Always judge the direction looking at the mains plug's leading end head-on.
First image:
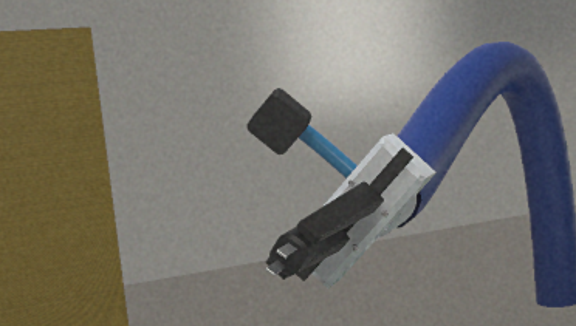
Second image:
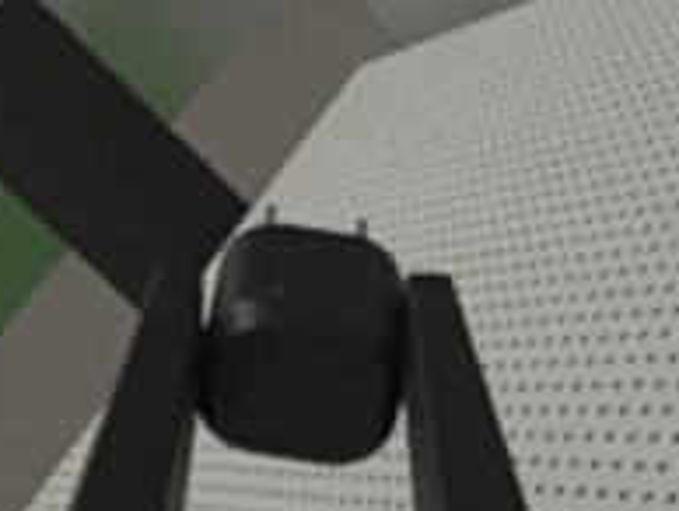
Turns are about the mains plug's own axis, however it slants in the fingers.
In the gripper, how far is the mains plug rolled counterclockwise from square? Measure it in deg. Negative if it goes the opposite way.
+8
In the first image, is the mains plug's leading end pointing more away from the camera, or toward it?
Toward
